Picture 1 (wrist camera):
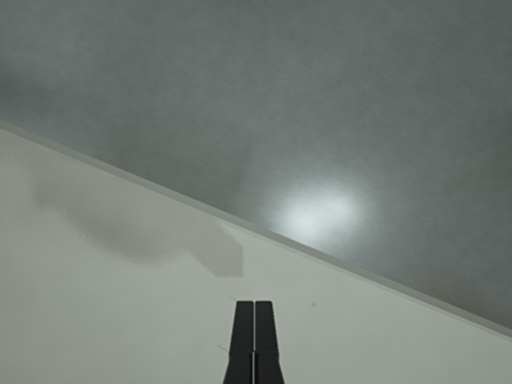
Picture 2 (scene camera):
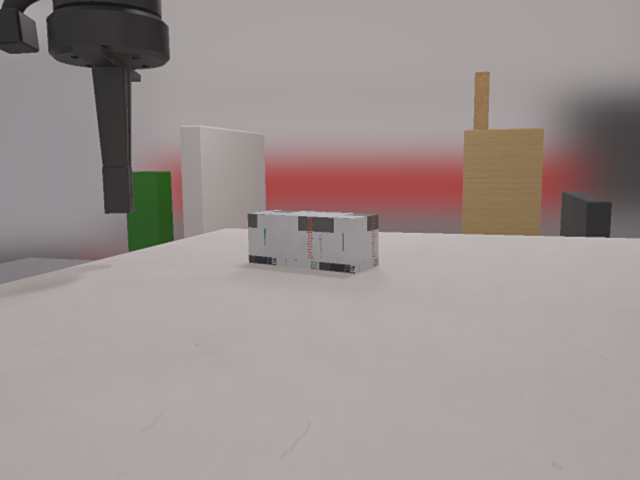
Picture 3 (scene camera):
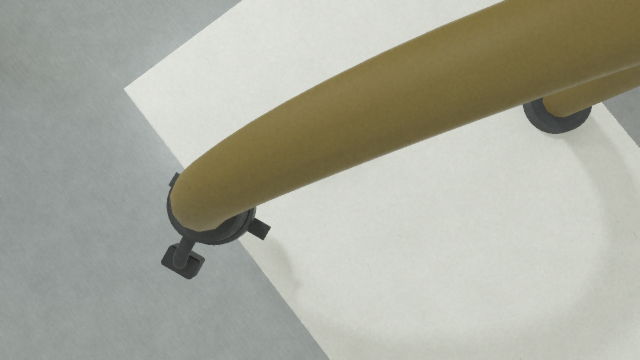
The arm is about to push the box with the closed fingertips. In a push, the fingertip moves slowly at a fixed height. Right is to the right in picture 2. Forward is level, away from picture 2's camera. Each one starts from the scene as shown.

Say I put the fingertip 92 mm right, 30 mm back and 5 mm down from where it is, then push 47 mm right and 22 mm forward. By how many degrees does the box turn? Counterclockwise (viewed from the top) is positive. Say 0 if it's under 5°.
-28

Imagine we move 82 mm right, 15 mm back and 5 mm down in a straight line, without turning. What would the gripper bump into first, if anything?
Nothing

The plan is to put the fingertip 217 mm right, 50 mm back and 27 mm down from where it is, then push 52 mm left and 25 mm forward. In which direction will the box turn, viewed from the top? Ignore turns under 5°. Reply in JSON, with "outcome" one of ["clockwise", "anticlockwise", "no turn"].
{"outcome": "no turn"}

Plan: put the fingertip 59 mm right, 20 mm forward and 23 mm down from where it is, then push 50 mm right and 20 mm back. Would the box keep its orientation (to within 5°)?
Yes.

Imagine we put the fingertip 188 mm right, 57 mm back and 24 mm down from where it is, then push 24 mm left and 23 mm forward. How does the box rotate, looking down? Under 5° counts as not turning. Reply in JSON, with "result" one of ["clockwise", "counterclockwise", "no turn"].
{"result": "no turn"}

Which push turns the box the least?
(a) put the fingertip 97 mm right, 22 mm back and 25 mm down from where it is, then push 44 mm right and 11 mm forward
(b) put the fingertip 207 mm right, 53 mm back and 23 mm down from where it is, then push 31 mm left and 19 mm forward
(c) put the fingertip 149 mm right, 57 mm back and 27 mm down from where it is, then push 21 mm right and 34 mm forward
(b)

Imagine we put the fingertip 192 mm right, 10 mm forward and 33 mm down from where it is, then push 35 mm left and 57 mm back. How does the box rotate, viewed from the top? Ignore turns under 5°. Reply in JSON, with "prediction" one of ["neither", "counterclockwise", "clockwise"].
{"prediction": "clockwise"}

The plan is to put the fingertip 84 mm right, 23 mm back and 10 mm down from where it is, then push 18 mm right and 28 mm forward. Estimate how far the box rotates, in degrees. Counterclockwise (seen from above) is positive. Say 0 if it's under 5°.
-20

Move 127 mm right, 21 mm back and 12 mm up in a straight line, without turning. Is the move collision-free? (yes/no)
yes

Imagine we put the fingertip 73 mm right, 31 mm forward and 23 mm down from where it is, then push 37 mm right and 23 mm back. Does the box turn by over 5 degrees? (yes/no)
no
